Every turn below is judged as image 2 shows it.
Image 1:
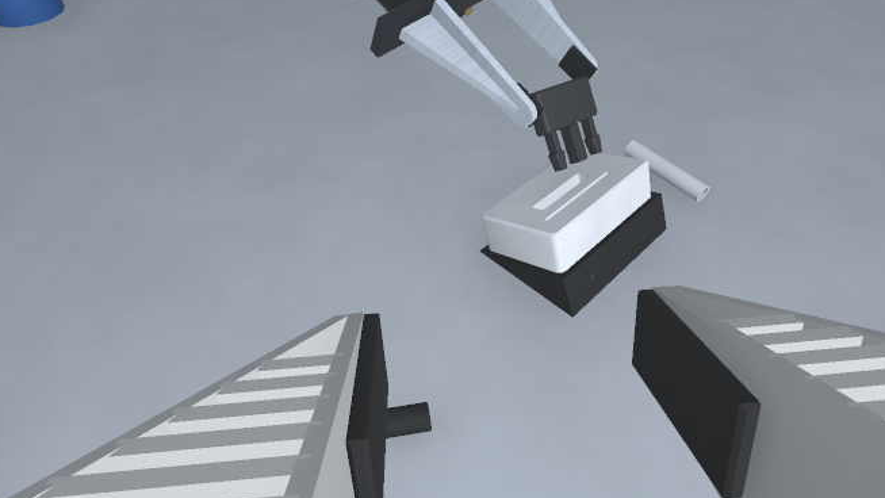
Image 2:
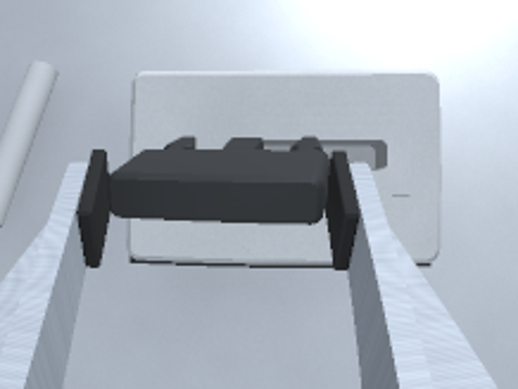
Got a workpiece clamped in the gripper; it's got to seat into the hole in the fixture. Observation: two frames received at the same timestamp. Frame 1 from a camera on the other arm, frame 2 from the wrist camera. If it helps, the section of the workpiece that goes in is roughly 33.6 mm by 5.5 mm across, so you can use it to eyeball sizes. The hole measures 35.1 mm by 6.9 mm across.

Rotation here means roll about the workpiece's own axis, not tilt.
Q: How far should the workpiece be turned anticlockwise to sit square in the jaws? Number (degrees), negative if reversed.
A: -3
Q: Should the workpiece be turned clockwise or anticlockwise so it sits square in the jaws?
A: Clockwise
